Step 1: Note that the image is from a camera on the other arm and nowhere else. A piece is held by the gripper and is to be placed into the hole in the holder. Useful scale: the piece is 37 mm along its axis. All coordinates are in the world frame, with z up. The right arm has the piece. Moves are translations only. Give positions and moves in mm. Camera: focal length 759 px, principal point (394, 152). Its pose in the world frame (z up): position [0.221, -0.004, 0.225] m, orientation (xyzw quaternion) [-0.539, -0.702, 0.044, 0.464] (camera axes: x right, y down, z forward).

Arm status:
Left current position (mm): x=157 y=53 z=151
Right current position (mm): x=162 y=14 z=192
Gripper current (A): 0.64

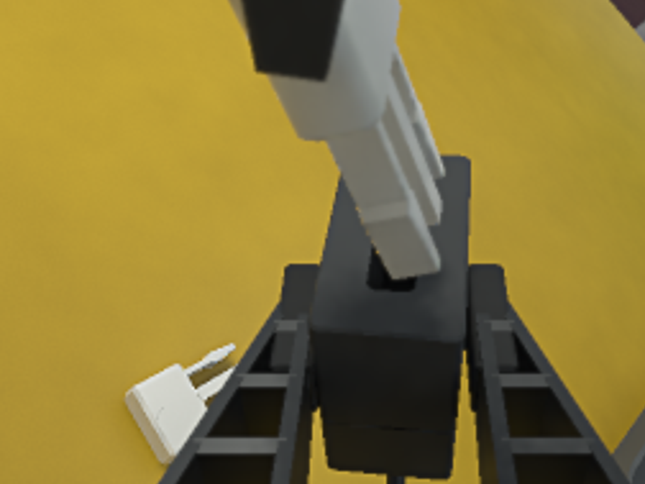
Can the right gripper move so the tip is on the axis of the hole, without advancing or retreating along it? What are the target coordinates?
x=153 y=13 z=190
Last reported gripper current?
0.64 A
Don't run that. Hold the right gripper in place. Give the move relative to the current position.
x=0 y=0 z=0
